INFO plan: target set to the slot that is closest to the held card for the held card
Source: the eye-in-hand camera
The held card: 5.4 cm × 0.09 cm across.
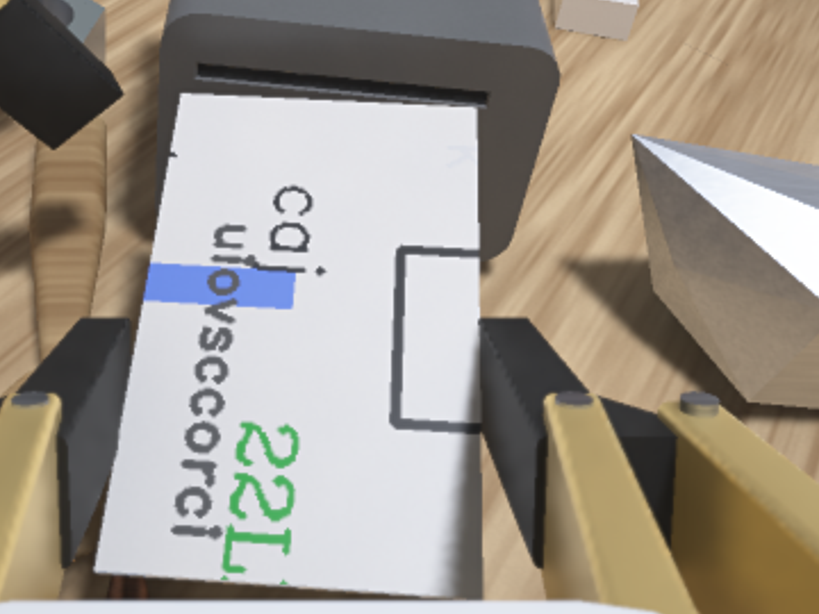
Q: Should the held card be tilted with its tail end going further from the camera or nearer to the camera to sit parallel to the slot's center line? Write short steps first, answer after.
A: If it were straight, the held card would be seen about 35° from end-on
It's seen about 52° from end-on
Its tail end leans 52 - 35 = 17° further from the camera, so its tip points nearer to the camera
Final answer: nearer

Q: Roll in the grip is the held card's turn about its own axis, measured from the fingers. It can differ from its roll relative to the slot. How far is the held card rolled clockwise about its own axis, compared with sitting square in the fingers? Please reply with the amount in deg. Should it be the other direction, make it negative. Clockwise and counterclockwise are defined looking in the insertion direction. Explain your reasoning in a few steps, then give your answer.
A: Across its tip, its midline runs from (189, 94) to (468, 108)
Square in the fingers, that would run from (188, 93) to (468, 109)
So it's rolled about 1° anticlockwise
Final answer: -1

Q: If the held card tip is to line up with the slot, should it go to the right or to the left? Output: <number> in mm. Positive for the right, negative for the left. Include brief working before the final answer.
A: Tip at (327, 101), slot at (343, 85)
Gap along the axis ≈ 10.3 mm
Pushed straight in, it lands at (327, 69)
Its miss has a component of 15.1 px to the left
Scale that way ≈ 5.24 px/mm
Offset = 15.1 / 5.24 = 2.9 mm
Final answer: 2.9

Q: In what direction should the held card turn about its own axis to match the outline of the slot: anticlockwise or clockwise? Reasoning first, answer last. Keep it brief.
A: Across its tip, its midline runs from (189, 94) to (468, 108)
Matched to the slot, that would run from (188, 84) to (466, 118)
So it's rolled about 7° anticlockwise
Final answer: clockwise

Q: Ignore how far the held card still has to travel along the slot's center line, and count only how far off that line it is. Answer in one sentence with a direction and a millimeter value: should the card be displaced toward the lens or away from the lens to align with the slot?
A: It should be displaced 3.7 mm away from the lens.

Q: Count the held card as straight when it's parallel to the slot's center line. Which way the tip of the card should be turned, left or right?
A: It should be turned to the left.

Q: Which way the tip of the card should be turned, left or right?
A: It should be turned to the left.

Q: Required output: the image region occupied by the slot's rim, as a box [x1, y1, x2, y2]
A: [196, 64, 488, 106]

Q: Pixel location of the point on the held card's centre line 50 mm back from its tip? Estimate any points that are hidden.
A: (306, 350)

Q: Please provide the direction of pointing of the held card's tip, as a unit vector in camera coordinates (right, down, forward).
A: [0.08, -0.82, 0.57]

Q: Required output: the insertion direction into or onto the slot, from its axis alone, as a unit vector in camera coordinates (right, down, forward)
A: [0.01, -0.62, 0.78]

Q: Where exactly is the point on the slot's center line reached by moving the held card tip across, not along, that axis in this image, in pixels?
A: (343, 117)
